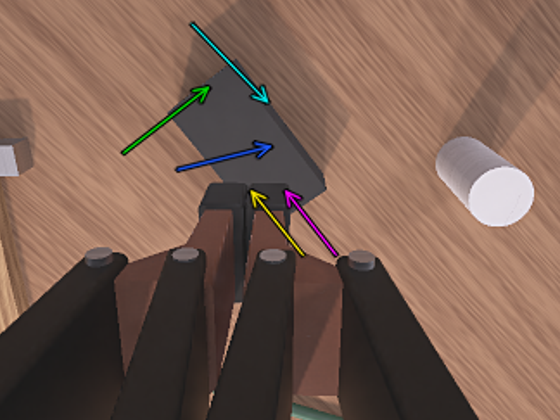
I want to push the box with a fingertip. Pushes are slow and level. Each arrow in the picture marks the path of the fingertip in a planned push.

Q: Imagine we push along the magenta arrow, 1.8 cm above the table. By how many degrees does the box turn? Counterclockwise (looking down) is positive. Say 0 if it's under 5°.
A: 0

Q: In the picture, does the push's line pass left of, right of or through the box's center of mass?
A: Through it

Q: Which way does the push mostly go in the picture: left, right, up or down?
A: up

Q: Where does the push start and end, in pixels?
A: From (336, 255) to (286, 191)
